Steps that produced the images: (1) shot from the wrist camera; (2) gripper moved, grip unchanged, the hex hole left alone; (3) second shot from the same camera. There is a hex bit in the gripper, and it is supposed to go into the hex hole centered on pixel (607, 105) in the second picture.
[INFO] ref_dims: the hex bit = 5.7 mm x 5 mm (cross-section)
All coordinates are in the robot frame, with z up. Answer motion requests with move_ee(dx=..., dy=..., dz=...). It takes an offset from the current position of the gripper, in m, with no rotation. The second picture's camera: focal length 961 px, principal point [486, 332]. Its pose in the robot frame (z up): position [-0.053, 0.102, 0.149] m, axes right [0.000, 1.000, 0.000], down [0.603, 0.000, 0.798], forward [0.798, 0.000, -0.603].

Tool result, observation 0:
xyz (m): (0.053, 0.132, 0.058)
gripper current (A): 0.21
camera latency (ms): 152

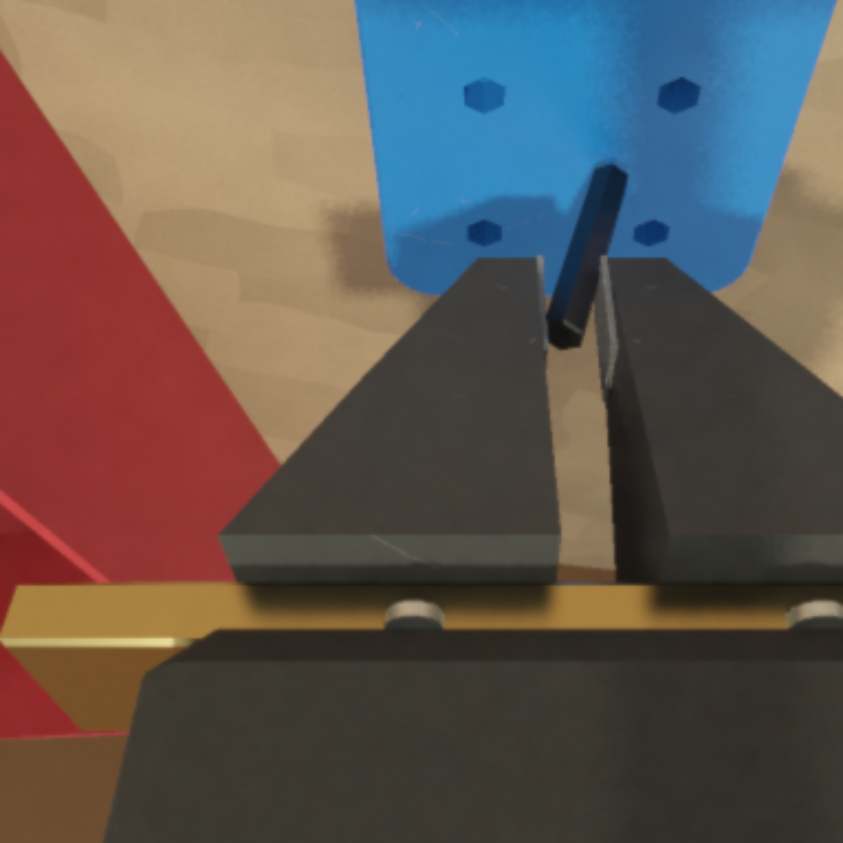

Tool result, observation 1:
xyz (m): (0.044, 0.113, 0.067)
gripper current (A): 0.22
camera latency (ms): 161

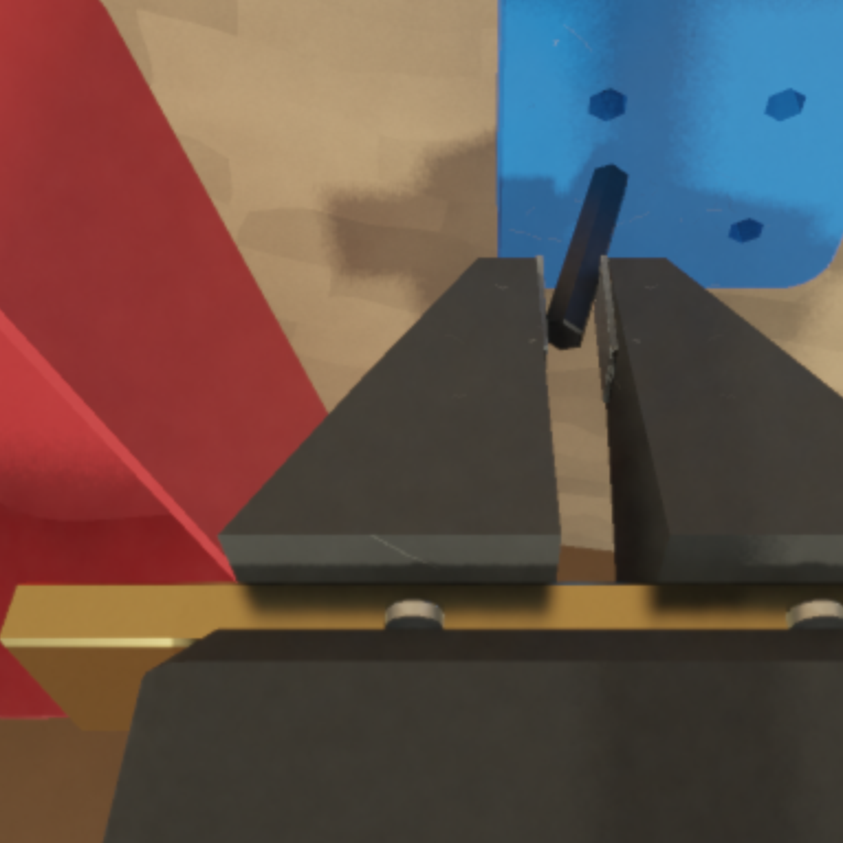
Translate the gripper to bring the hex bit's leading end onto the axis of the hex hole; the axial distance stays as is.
move_ee(dx=-0.003, dy=0.000, dz=0.000)

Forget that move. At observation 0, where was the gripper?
(0.053, 0.132, 0.058)
